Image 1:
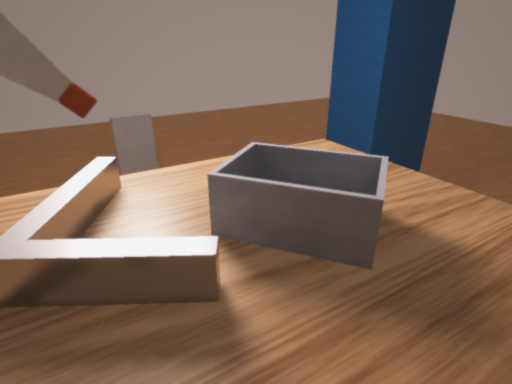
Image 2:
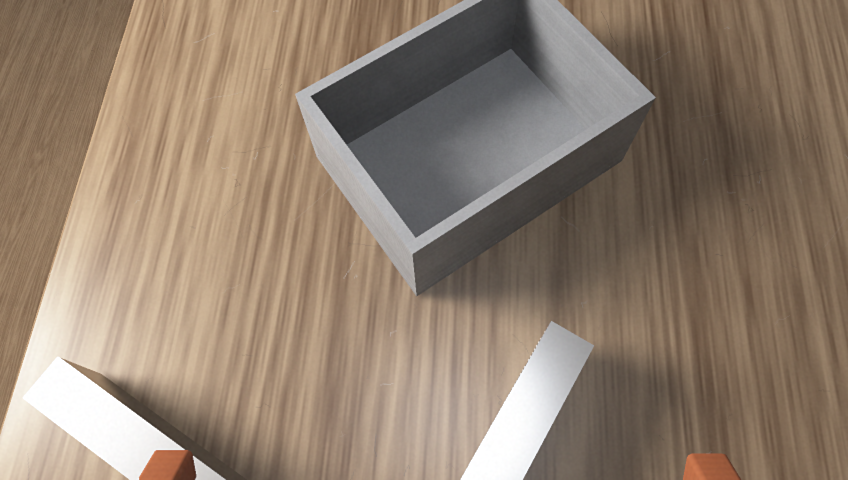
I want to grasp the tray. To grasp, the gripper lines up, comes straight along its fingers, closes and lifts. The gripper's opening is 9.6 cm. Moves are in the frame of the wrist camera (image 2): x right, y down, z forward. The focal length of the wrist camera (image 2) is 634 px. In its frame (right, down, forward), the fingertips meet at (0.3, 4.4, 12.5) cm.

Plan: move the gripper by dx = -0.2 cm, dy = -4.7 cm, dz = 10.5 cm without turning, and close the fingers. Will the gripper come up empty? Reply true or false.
true
